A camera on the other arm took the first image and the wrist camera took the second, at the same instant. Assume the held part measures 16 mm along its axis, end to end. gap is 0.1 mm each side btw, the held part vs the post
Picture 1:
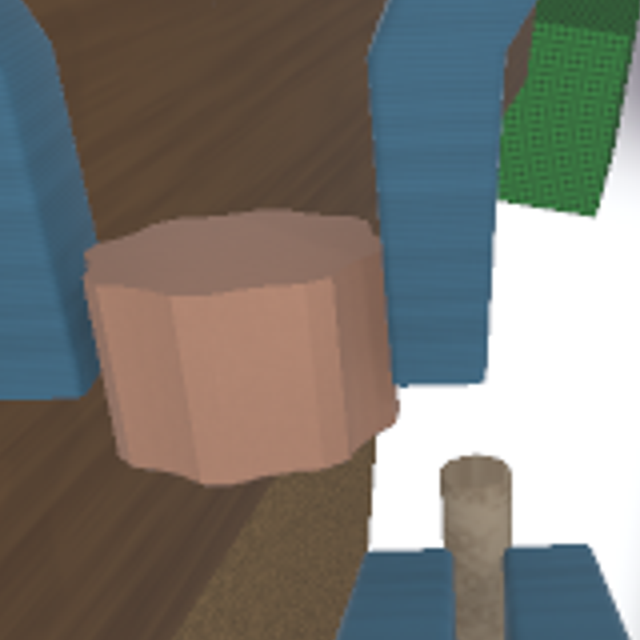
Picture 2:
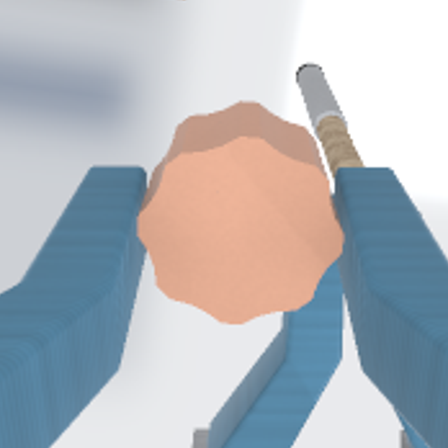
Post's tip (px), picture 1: [475, 470]
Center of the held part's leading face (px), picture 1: [258, 419]
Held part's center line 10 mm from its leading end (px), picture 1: [245, 318]
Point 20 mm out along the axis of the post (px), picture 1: [468, 249]
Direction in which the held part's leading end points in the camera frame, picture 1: [0.04, 0.89, 0.46]
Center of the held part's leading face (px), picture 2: [240, 185]
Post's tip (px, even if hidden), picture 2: [369, 222]
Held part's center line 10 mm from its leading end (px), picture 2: [240, 213]
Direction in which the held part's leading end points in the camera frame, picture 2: [0.01, -0.29, 0.96]
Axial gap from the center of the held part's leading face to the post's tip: 2.3 mm
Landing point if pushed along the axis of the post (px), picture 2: [240, 179]
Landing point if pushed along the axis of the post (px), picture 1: [261, 442]

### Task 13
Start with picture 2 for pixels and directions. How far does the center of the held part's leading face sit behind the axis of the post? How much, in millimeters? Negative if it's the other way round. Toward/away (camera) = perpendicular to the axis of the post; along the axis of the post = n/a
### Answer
-11.6

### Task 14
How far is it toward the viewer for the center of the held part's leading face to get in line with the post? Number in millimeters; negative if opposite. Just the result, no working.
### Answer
-11.6

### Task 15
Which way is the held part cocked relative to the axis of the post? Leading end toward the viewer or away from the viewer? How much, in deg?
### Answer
0 degrees

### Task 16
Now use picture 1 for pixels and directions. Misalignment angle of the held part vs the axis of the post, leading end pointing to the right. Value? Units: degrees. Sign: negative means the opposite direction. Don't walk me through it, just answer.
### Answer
0
